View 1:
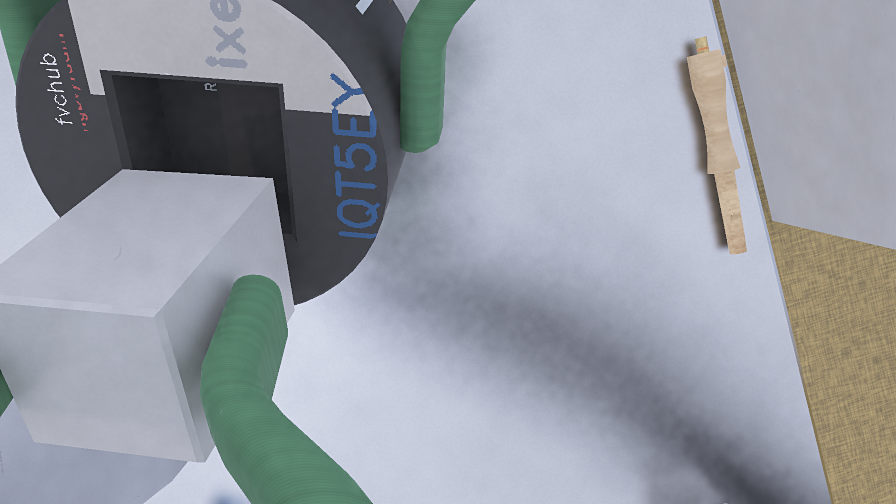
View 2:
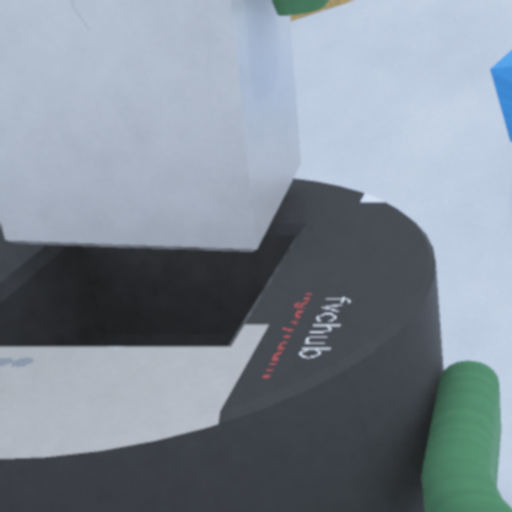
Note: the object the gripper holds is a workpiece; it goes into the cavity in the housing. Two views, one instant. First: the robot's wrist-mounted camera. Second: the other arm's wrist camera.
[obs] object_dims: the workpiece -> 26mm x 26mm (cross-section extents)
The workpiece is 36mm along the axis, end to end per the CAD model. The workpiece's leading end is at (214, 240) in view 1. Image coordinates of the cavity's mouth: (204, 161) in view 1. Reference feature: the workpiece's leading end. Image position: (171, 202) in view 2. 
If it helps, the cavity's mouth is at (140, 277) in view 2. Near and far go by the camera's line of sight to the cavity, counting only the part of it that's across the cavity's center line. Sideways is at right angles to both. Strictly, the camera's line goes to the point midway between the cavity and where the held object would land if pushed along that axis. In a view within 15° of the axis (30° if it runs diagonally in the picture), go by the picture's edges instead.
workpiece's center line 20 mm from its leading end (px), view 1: (154, 309)
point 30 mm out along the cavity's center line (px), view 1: (115, 262)
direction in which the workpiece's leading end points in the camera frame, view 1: [0.17, -0.52, 0.84]
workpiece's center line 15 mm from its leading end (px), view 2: (152, 79)
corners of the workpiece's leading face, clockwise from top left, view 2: (17, 243), (104, 161), (295, 170), (252, 251)
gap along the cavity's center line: 3 mm
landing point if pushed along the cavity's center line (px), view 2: (177, 227)
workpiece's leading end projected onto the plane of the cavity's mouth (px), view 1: (221, 230)
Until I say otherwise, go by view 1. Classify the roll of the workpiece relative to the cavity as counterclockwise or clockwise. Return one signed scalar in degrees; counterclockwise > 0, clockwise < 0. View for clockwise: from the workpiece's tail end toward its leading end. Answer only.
4
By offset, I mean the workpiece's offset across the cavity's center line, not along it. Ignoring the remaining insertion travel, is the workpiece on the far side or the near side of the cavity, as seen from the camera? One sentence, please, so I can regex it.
It is on the far side.
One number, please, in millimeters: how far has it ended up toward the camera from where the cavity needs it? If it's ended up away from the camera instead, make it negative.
-10 mm
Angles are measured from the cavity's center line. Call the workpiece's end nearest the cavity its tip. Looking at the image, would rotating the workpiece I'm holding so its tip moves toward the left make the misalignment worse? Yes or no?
No
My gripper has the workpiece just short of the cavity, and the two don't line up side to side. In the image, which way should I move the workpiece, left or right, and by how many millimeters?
Left, 9 mm
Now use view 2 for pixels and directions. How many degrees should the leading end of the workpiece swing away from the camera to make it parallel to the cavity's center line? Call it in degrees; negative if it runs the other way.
-3
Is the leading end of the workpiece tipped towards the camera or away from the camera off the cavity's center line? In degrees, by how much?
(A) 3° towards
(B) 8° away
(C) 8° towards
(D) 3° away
D
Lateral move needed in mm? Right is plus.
-5 mm
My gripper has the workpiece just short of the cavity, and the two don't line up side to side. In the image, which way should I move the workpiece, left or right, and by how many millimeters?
Left, 5 mm
